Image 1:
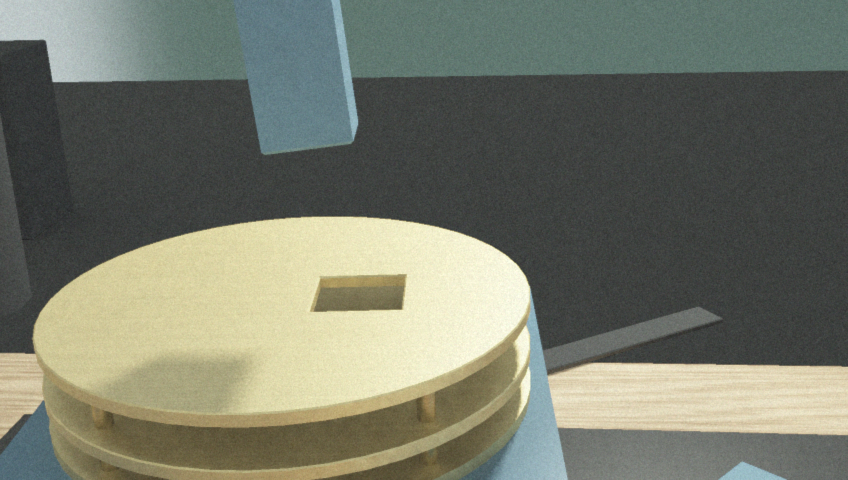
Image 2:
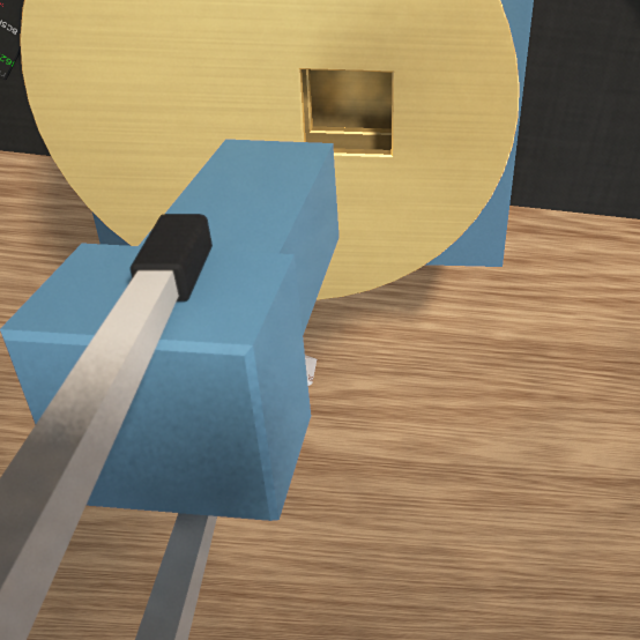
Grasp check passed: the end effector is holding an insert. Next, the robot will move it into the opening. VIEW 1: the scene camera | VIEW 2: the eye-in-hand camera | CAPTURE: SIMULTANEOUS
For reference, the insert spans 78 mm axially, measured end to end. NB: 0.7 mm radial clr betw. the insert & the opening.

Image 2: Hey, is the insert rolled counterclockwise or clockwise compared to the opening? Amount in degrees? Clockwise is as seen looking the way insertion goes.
counterclockwise, 2°
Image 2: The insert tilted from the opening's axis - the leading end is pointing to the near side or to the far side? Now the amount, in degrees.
0°
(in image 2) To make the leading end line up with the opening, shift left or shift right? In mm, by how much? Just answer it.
right, 10.5 mm
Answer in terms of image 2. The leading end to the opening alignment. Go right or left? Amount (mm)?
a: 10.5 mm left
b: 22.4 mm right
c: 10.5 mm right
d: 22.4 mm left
c
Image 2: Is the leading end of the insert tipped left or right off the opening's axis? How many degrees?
right, 6°
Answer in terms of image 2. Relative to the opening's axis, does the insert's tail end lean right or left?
left
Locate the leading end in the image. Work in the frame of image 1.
(312, 140)
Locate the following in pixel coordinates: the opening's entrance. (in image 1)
(359, 292)
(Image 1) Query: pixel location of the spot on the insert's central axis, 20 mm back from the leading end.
(300, 69)
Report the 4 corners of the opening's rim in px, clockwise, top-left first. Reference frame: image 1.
(320, 276), (405, 274), (401, 309), (308, 311)
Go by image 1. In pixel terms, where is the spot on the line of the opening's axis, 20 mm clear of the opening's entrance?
(355, 228)
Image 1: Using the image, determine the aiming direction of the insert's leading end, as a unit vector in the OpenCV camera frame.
[0.13, 0.94, 0.31]
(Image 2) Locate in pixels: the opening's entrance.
(346, 114)
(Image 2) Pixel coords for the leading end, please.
(285, 188)
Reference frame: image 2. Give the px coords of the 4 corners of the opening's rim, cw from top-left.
(299, 69), (392, 72), (391, 155), (304, 152)
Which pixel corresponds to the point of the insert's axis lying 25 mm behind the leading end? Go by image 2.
(254, 243)
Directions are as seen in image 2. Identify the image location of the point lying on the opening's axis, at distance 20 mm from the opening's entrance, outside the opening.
(340, 144)
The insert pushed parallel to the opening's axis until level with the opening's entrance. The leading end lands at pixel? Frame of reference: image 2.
(310, 109)
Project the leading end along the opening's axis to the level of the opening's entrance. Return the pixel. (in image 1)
(323, 291)
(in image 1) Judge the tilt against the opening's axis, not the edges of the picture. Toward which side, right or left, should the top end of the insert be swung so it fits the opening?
right
